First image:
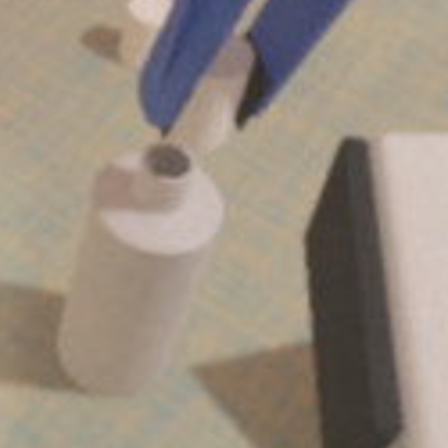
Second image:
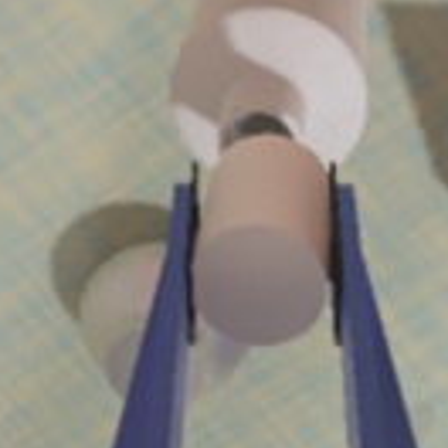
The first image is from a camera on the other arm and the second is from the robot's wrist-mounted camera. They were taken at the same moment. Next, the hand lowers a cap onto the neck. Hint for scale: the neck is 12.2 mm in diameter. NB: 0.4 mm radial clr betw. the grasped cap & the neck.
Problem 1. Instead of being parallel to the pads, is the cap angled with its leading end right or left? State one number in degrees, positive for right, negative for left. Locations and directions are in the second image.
5

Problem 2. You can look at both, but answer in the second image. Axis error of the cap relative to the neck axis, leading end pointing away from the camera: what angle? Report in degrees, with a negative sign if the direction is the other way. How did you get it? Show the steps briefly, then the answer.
Leading end at x=270, y=188
20 mm back along its center line: x=258, y=281
If it were straight, that would be at x=258, y=281
The difference has a component of 0.0 px closer to the camera
At about 7.53 px/mm, that's 0.0 / 7.53 = 0.0 mm
Its tail end leans asin(0.0 / 20) = 0° that way
=> 0

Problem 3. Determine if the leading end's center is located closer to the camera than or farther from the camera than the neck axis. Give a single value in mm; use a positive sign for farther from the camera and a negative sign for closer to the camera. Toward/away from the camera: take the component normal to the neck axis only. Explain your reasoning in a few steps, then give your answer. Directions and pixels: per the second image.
The second image: leading end at x=270, y=188, neck at x=260, y=145
The first image: leading end at x=190, y=123, neck at x=169, y=161
Let g be the gap along the axis, d the offset away from the second image's camera, and s the offset to the right in the second image
s ≈ 2.3 mm
In the second image it looks 5.2 mm out along the axis: 0.49 g + 0.87 d - 0.01 s = 5.2
In the first image it looks 8.8 mm out along the axis: 0.69 g - 0.65 d + 0.32 s = 8.8
Solving: g = 11.3 mm, d = -0.4 mm
=> -0.4

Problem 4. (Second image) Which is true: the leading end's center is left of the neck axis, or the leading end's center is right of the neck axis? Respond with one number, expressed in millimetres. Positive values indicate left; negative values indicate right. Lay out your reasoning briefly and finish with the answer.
Leading end at x=270, y=188, neck at x=260, y=145
Gap along the axis ≈ 11.3 mm
Pushed straight on, it lands at x=276, y=145
Its miss has a component of 16.6 px right
Scale that way ≈ 7.17 px/mm
Offset = 16.6 / 7.17 = 2.3 mm
=> -2.3
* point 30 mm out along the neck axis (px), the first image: x=199, y=60
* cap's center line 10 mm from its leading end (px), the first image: x=200, y=89
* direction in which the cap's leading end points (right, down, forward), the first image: [-0.07, 0.67, 0.74]
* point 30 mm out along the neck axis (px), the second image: x=239, y=274
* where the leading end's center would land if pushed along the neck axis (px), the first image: x=178, y=159

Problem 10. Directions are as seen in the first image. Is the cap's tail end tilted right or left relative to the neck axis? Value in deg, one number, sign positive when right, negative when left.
0

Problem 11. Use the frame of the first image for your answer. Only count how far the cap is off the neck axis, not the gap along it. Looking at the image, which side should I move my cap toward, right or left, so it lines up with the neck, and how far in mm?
Left, 1.9 mm

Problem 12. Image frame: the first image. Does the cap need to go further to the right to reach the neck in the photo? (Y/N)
N
